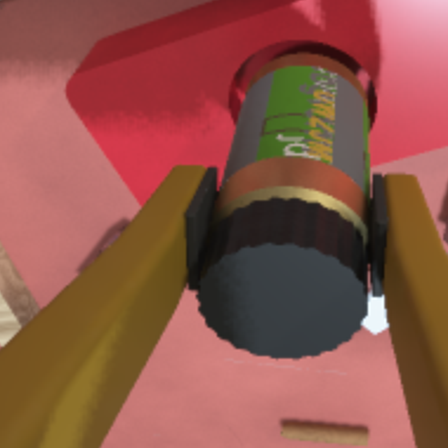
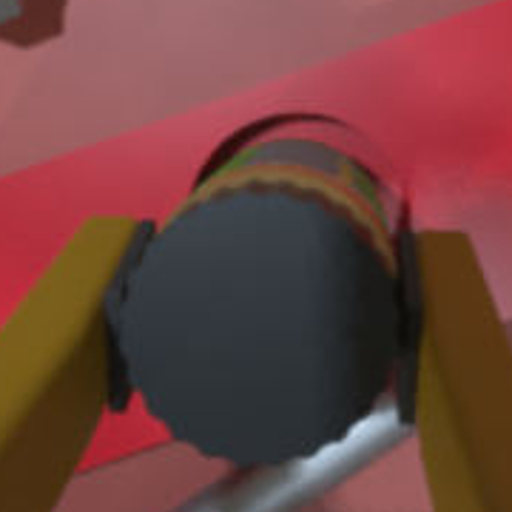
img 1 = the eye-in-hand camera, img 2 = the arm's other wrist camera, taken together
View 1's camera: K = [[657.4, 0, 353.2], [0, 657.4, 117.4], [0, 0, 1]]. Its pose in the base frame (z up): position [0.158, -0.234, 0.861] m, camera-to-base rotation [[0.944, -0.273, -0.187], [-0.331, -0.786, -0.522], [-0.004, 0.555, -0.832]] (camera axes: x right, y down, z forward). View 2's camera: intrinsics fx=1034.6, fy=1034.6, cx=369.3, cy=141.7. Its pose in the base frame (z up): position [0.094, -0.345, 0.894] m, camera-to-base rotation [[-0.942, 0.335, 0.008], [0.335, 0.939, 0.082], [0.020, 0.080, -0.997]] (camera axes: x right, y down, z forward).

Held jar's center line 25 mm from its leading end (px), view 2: (284, 256)
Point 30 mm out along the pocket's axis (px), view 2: (289, 257)
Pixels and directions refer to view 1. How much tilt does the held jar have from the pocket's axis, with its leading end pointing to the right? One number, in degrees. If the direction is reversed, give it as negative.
0.0
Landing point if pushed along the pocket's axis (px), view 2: (293, 229)
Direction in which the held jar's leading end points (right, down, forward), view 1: [0.00, -0.55, 0.83]
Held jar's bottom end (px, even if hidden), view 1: (306, 104)
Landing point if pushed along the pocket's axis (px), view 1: (306, 103)
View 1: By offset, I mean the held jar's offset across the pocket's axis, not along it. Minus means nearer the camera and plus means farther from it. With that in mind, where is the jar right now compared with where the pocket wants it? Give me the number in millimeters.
-1.0 mm
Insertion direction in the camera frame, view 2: [-0.02, -0.08, 1.00]
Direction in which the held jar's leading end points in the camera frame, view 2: [-0.02, -0.08, 1.00]
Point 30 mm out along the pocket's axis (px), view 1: (294, 176)
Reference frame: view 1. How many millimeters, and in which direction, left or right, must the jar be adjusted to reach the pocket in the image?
0.9 mm, left
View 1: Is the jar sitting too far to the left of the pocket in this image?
No
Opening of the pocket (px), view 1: (303, 106)
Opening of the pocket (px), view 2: (298, 225)
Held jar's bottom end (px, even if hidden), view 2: (292, 230)
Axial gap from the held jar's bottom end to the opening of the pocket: 0.1 mm
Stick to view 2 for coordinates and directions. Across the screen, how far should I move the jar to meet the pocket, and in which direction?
1.0 mm to the right
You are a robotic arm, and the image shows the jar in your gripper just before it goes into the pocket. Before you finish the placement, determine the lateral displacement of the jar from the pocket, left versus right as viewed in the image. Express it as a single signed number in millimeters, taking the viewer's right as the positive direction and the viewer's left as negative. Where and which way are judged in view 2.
-1.0 mm
